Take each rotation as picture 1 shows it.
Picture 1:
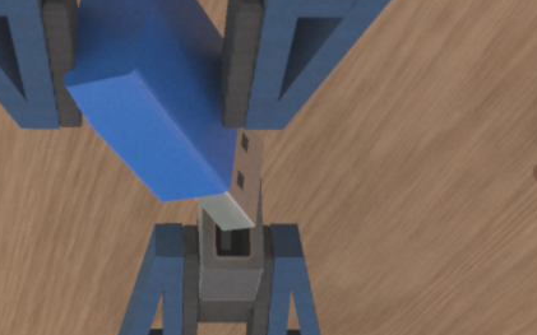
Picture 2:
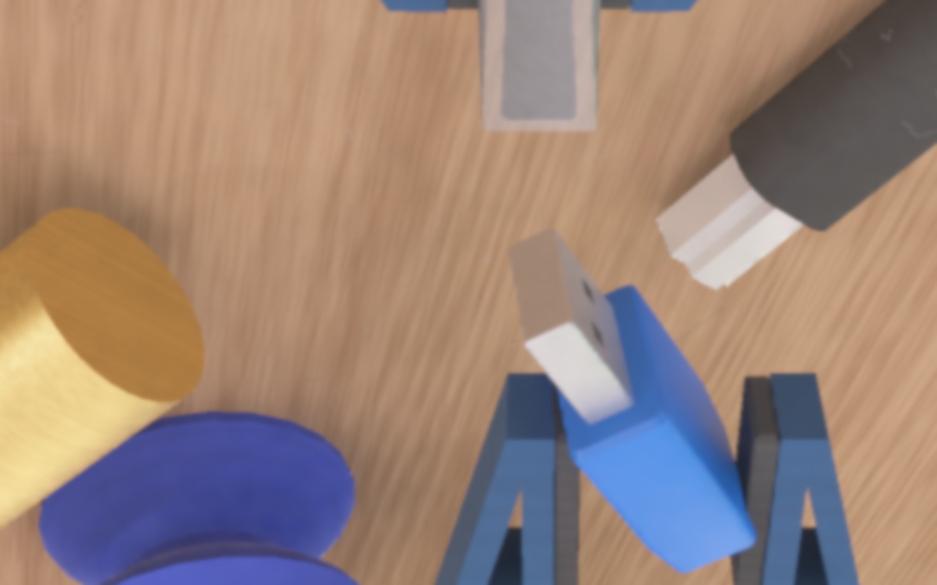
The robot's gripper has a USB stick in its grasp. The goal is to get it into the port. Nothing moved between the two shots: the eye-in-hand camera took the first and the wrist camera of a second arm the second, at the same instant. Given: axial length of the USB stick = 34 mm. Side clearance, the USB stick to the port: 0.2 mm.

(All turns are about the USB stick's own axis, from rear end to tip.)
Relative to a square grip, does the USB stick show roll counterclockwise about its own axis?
no
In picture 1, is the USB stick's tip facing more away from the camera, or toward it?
away
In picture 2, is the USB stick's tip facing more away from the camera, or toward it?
toward
